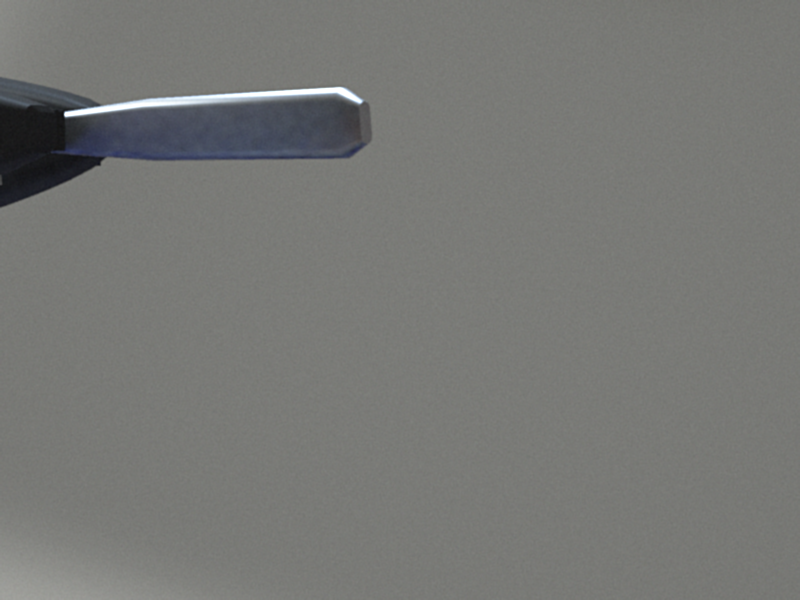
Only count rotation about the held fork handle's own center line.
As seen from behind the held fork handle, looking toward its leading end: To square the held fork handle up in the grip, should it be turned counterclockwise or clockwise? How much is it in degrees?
Counterclockwise, 7°
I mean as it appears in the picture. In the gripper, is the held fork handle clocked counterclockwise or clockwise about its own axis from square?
Counterclockwise
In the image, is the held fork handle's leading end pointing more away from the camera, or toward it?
Toward
